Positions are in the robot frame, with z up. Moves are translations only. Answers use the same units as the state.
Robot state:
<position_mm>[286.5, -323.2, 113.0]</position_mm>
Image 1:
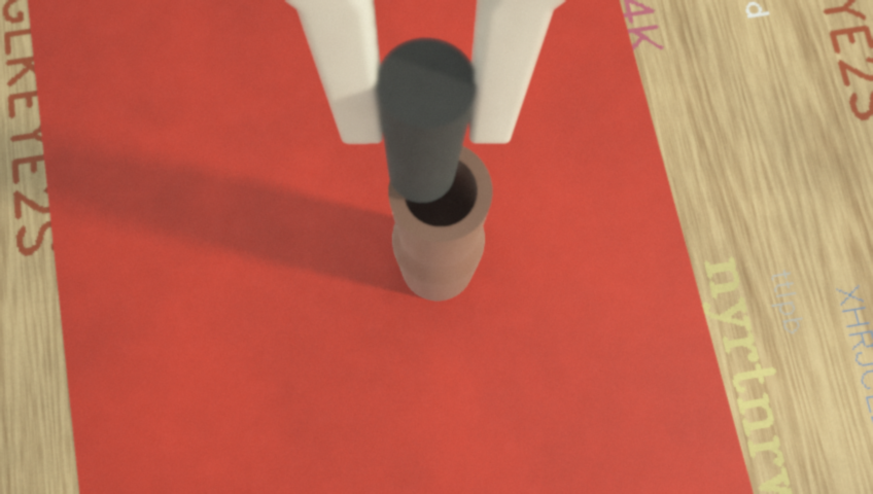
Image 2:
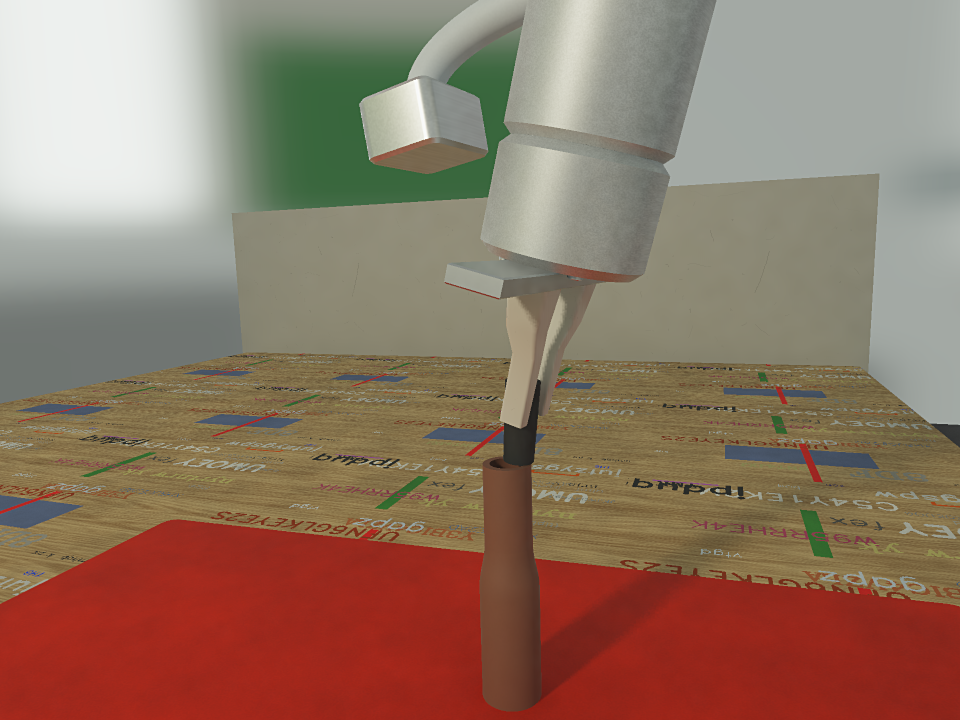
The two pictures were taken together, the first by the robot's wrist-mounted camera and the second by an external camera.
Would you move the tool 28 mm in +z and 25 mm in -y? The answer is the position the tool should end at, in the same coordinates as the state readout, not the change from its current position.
[286.5, -348.2, 141.0]
